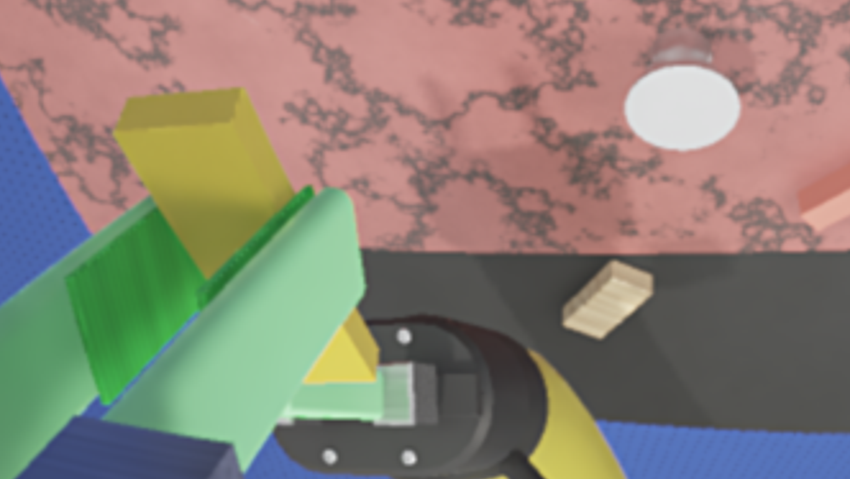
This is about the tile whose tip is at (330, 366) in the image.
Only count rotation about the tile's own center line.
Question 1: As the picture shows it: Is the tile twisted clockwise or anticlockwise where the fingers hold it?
anticlockwise
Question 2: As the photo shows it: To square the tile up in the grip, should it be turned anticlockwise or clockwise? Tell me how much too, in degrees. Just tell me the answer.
clockwise, 7 deg
